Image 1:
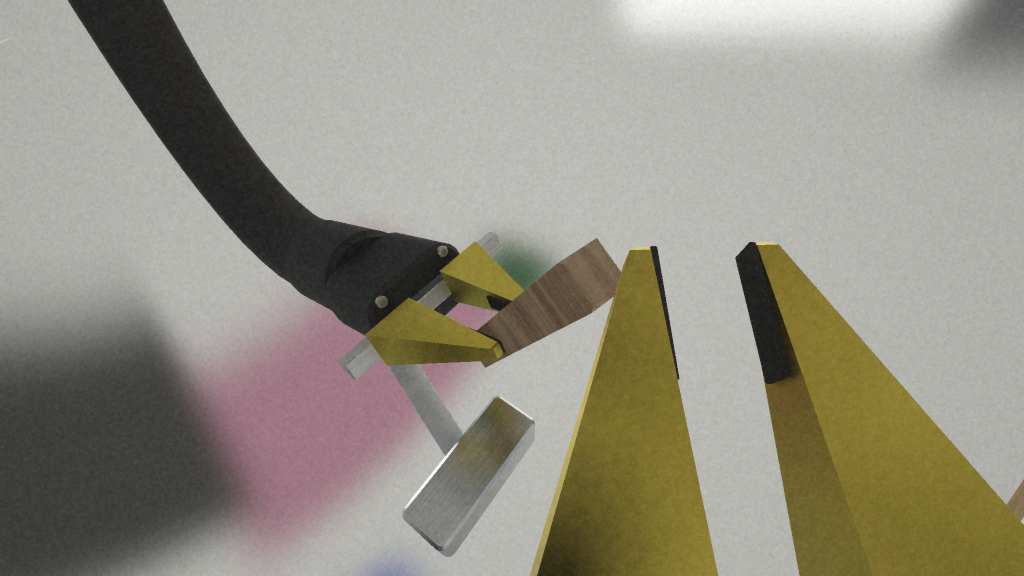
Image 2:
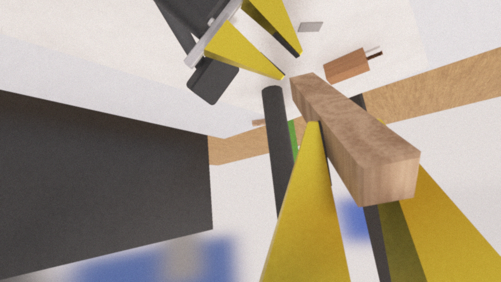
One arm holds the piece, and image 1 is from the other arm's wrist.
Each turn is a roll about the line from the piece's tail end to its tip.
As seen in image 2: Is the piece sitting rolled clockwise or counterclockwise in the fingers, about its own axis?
Counterclockwise
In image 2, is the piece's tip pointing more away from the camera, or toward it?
Away
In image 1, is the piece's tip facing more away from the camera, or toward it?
Toward
